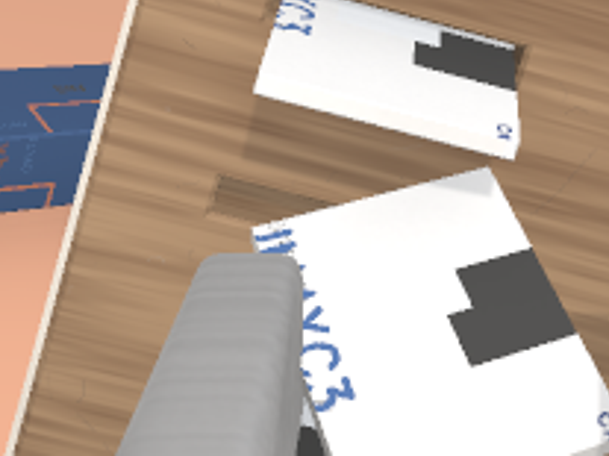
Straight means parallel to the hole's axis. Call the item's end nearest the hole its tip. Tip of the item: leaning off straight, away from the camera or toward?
Toward
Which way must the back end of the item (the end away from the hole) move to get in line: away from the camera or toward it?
Toward it
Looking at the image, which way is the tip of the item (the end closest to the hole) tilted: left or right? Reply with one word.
left
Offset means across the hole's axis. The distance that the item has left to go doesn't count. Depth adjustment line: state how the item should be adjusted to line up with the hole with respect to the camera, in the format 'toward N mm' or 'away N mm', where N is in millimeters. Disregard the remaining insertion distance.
away 7.7 mm
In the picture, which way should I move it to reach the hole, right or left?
left
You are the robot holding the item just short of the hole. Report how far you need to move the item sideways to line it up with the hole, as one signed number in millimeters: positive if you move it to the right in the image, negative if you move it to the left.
-3.1 mm
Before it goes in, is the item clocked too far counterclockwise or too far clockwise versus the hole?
counterclockwise
